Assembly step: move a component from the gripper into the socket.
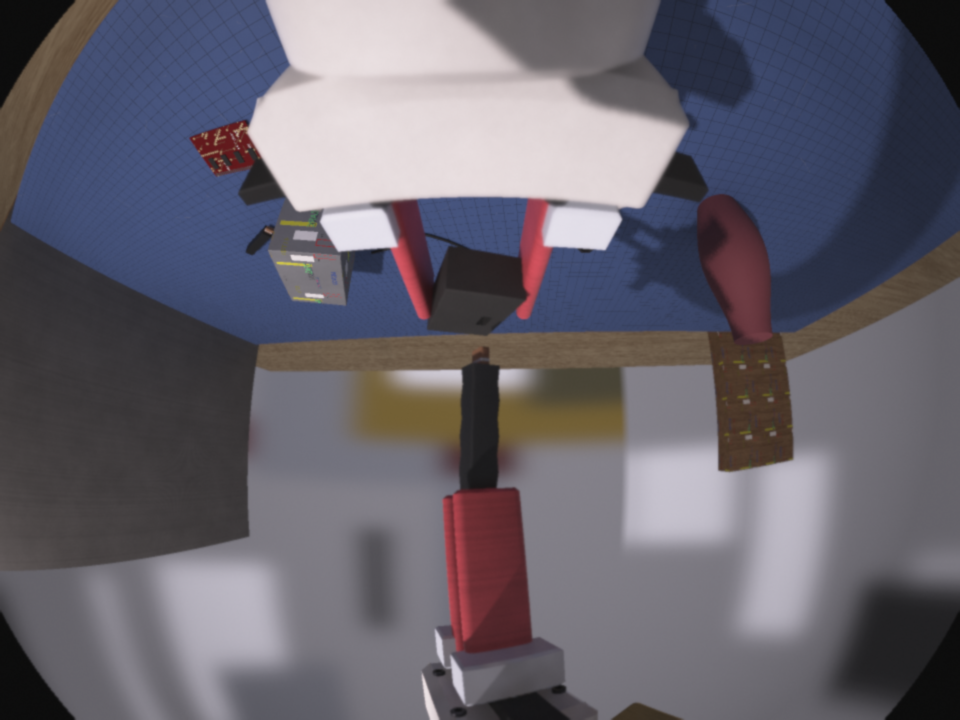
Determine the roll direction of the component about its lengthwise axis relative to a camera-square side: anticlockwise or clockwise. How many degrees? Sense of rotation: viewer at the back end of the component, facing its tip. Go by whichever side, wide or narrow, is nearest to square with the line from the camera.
24 deg clockwise
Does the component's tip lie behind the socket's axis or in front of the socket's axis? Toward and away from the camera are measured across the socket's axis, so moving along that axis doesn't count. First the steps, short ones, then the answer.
Tip at x=480, y=349, socket at x=483, y=321
Gap along the axis ≈ 11.9 mm
Pushed straight in, it lands at x=481, y=318
Its miss has a component of 2.4 px toward the viewer
Scale that way ≈ 0.88 px/mm
Offset = 2.4 / 0.88 = 2.7 mm
So: in front
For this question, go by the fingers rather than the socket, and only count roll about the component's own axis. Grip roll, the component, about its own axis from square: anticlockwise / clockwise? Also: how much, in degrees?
8 deg clockwise
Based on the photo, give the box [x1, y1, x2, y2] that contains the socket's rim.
[476, 316, 492, 325]
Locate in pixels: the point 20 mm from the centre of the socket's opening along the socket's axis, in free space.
x=483, y=372
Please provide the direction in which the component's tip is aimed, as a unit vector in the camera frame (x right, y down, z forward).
[0.02, -0.97, 0.22]
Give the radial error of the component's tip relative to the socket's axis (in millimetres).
2.9
